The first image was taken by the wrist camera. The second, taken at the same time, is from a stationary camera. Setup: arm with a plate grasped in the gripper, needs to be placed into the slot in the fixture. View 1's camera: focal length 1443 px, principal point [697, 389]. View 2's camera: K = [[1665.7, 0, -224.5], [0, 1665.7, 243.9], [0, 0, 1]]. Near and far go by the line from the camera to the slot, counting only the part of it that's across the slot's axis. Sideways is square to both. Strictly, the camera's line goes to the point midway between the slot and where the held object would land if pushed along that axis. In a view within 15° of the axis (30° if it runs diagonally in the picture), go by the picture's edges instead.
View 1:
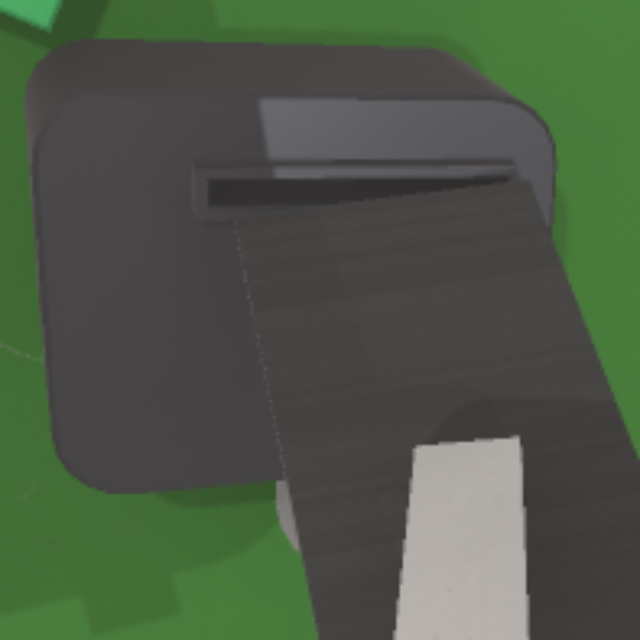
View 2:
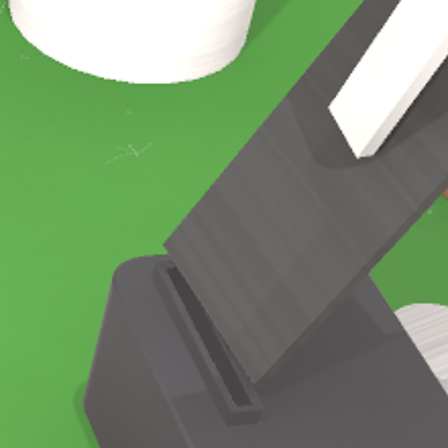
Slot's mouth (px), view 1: [365, 192]
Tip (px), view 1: [386, 203]
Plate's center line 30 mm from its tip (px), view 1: [437, 374]
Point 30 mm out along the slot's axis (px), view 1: [424, 263]
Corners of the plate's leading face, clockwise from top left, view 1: [233, 215], [528, 178], [528, 192], [235, 230]
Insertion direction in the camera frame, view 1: [-0.41, -0.38, 0.83]
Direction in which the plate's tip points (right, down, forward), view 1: [-0.32, -0.74, 0.59]
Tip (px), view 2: [210, 313]
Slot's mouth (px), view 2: [207, 332]
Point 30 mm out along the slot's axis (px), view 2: [243, 211]
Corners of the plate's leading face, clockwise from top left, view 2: [162, 245], [170, 246], [262, 386], [253, 385]
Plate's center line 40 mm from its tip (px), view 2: [345, 158]
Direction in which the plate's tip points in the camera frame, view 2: [-0.47, 0.71, 0.52]
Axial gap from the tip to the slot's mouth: 3.0 mm
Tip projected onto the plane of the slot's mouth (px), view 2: [207, 324]
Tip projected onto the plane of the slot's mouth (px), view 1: [380, 197]
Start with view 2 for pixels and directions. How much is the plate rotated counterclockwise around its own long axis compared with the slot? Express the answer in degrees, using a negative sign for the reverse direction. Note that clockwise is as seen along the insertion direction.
+8
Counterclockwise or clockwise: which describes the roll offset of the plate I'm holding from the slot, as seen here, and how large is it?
Counterclockwise, 8°.
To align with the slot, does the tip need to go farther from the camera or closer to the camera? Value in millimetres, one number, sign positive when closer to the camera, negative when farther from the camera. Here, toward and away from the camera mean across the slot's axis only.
+2.1
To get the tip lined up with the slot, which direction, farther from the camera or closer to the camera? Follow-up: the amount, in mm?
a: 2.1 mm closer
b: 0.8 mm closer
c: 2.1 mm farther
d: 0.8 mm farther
a
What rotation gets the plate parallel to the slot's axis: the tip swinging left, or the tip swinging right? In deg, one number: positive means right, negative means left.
+22
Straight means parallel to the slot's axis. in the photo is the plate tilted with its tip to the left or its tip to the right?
left
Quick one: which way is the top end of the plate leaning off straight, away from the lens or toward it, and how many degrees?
Away from the lens, 14°
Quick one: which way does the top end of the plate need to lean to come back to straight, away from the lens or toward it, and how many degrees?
Toward the lens, 14°
